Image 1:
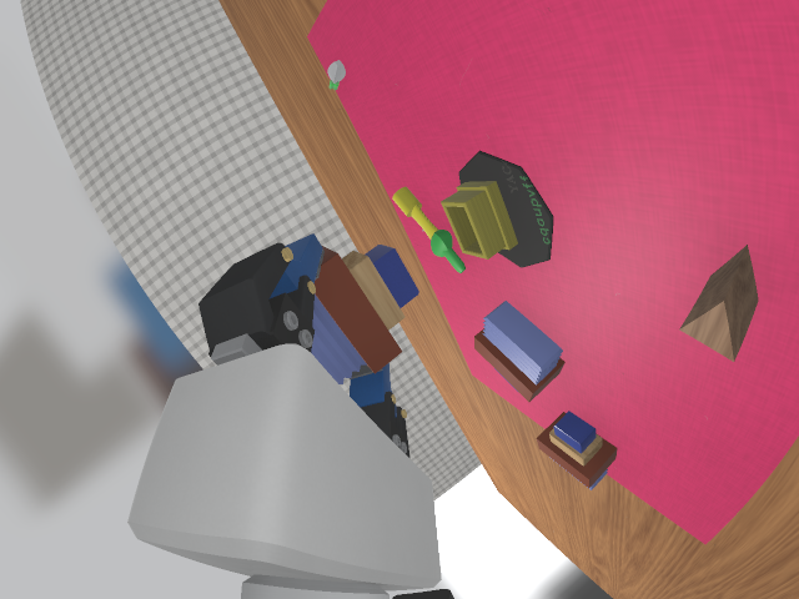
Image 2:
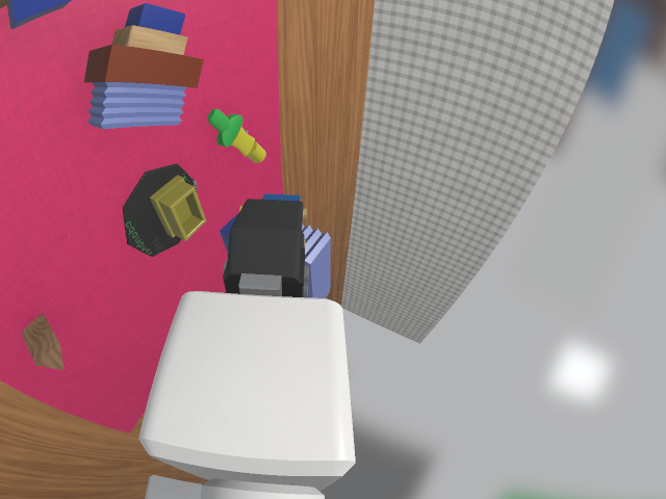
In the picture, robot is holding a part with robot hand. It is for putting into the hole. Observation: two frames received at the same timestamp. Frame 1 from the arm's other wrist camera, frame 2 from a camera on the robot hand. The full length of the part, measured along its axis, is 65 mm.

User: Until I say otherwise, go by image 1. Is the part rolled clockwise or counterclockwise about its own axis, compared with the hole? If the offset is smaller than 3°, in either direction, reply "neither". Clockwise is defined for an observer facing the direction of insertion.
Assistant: neither

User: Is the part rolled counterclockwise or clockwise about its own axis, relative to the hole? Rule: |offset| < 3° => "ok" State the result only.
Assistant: ok

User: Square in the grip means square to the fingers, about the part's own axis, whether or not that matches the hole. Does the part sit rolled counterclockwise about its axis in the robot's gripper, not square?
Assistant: Yes

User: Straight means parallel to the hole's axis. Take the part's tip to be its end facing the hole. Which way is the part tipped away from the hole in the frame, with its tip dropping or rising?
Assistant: rising

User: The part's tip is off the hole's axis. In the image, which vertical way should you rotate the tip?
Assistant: Down

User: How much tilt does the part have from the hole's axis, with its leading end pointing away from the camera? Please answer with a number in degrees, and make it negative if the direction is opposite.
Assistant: 0

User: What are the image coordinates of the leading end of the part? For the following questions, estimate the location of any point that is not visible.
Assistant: [400, 267]

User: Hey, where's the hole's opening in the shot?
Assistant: [463, 230]

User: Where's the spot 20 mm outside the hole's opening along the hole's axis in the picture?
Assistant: [435, 249]

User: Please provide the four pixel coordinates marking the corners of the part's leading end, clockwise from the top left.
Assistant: [381, 244], [394, 248], [419, 291], [404, 284]

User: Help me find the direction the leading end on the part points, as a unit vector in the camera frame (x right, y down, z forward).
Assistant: [0.77, -0.60, 0.22]

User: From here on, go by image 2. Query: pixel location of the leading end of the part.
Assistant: [233, 237]

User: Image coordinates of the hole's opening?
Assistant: [189, 214]

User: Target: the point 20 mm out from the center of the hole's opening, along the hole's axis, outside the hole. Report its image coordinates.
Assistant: [208, 224]

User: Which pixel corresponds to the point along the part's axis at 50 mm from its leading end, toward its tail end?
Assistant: [298, 269]

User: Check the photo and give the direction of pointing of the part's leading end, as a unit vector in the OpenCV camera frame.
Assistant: [-0.88, -0.37, 0.31]

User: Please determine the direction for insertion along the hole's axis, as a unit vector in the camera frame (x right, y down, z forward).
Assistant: [-0.88, -0.39, 0.26]

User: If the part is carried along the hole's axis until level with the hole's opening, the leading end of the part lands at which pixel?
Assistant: [191, 215]

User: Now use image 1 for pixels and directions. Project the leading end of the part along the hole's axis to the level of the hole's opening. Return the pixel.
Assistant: [461, 227]
